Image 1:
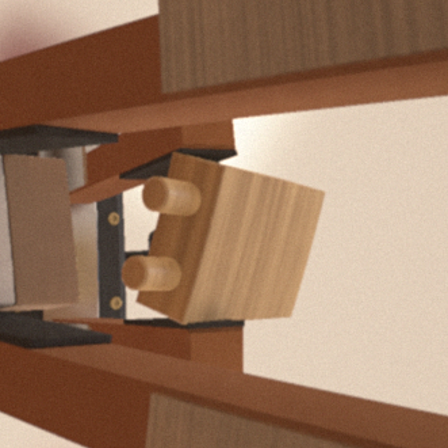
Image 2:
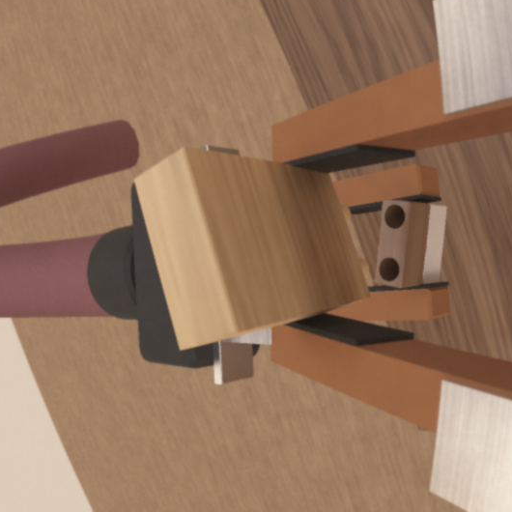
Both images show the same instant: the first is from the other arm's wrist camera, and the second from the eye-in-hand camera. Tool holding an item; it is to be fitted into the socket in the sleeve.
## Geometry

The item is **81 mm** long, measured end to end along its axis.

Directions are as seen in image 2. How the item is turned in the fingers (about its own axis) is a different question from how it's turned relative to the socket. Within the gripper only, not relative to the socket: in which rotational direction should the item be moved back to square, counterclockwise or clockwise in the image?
Clockwise
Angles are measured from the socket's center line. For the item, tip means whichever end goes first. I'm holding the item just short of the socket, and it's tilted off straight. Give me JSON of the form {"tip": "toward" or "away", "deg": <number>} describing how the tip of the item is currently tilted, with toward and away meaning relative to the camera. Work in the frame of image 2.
{"tip": "away", "deg": 10}
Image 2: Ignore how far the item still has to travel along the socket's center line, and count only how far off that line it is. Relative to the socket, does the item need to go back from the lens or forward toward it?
Forward toward the lens, 1.8 mm.
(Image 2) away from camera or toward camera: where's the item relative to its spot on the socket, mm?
away from camera, 1.8 mm
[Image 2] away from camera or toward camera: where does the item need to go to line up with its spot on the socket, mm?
toward camera, 1.8 mm
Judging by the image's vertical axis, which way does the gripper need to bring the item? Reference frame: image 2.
Down
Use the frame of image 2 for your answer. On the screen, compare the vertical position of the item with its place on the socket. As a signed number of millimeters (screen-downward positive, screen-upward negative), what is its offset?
-0.7 mm
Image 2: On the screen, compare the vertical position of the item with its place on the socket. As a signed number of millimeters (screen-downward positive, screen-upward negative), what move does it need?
+0.7 mm
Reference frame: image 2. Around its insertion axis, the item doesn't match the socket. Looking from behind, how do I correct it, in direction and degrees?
Clockwise by 27°
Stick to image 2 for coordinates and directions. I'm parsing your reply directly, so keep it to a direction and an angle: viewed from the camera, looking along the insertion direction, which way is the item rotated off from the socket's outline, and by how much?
counterclockwise 27°
